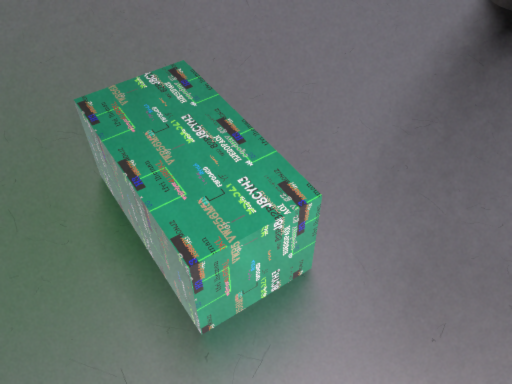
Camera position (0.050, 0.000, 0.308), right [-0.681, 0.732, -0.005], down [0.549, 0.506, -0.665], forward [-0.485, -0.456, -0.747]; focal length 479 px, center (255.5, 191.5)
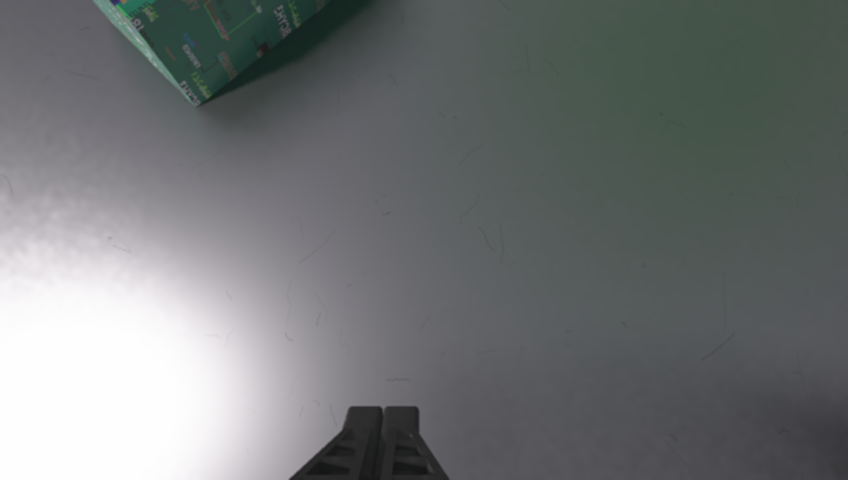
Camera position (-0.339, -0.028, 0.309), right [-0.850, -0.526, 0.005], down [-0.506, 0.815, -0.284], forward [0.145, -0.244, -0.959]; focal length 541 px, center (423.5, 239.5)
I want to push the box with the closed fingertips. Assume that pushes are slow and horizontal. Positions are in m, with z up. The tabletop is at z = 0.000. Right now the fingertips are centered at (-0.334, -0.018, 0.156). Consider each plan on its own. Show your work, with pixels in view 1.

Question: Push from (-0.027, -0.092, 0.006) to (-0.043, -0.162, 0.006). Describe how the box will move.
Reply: Center of mass: (191, 183)
Path: (234, 368) to (180, 285)
Looking along the push, its line passes 0.042 m left of the center of mass.
Pushing on the left turns it clockwise.
Answer: It slides, and turns clockwise by about 10° (seen from above).

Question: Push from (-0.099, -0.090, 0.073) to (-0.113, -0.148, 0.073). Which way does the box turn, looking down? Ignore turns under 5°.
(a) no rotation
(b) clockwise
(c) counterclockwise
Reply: Center of mass: (191, 183)
Path: (317, 239) to (260, 179)
Looking along the push, its line passes 0.029 m right of the center of mass.
Pushing on the right turns it counterclockwise.
Answer: c
